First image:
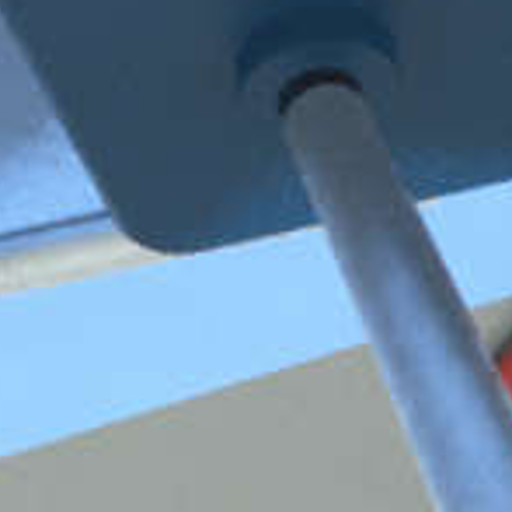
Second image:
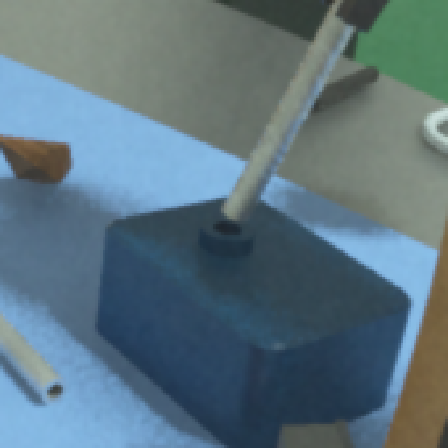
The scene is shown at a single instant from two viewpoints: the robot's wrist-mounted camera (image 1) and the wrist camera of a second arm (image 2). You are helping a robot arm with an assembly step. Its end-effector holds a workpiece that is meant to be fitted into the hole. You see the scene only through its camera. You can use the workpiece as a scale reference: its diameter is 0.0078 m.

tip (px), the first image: (325, 121)
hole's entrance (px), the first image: (319, 99)
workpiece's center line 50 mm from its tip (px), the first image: (477, 460)
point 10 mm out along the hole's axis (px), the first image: (330, 178)
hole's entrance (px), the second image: (228, 228)
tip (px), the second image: (234, 214)
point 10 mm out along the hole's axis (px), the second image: (233, 195)
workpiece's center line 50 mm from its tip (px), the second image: (322, 55)
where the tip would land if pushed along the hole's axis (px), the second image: (232, 228)
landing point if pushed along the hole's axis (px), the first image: (321, 90)
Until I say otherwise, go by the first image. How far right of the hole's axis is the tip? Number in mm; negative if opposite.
0
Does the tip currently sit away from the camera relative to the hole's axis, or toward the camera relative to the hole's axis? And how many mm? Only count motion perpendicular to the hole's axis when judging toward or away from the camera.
toward, 1 mm
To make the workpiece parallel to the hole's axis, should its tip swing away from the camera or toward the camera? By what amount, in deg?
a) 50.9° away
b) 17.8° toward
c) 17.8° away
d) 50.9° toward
b
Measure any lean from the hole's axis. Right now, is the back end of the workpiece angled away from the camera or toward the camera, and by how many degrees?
Toward the camera, 17.8 degrees
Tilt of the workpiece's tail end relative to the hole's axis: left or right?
right
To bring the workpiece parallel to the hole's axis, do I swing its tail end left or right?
left
